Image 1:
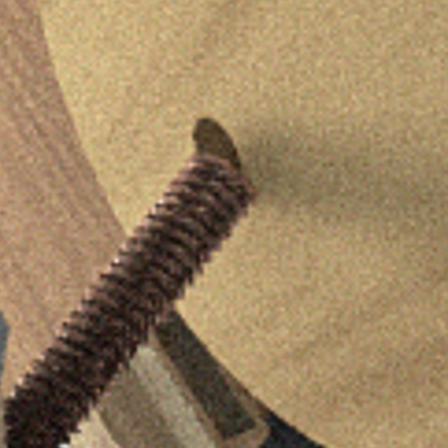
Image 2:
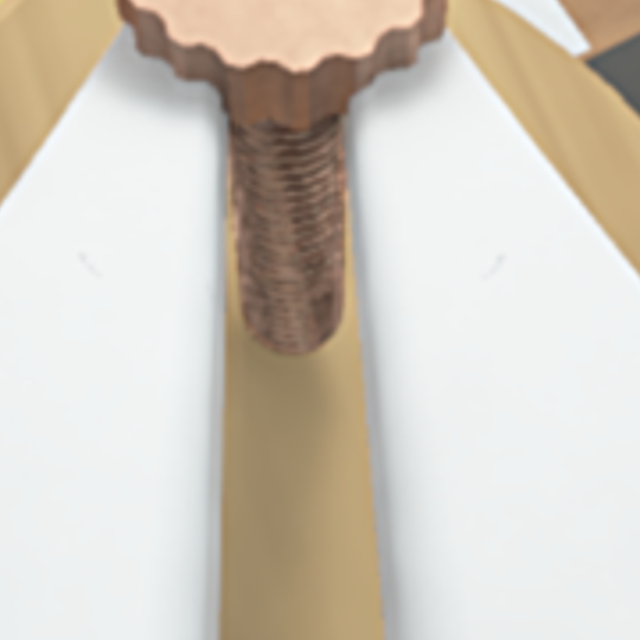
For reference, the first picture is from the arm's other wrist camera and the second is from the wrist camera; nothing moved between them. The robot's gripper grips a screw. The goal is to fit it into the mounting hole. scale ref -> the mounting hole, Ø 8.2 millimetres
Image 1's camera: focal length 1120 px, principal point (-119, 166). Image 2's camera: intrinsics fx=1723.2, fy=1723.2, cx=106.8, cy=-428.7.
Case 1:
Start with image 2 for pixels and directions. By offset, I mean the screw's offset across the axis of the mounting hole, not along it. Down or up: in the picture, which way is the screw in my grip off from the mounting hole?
down

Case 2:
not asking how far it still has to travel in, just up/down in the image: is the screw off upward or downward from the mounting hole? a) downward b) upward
a

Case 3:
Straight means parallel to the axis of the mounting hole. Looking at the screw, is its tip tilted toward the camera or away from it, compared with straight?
away

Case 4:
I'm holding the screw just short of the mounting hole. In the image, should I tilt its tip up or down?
Up

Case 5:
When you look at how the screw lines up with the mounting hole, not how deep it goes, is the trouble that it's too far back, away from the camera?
No
